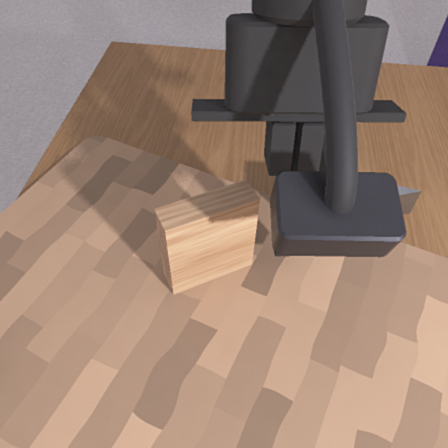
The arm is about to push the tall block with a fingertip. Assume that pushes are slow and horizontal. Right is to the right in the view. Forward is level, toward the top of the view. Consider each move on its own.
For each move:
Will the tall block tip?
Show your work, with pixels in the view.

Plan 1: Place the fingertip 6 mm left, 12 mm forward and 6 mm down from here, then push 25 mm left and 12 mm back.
Center of mass: (208, 239)
Path: (269, 239) to (237, 251)
The push is 6 mm up, and the edge of the base is 31 mm past the center of mass.
Tipping takes table friction over about 5.2, and most tables have less.
Answer: No

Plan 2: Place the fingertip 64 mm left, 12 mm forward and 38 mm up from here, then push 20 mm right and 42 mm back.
Center of mass: (208, 239)
Path: (192, 198) to (221, 247)
The push is 50 mm up, and the edge of the base is 9 mm past the center of mass.
Tipping takes table friction over about 0.2, and most tables have more.
Answer: Yes

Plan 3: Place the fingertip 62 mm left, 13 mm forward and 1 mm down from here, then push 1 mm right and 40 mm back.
Center of mass: (208, 239)
Path: (197, 233) to (197, 277)
The push is 11 mm up, and the edge of the base is 11 mm past the center of mass.
Tipping takes table friction over about 1.0, and most tables have less.
Answer: No
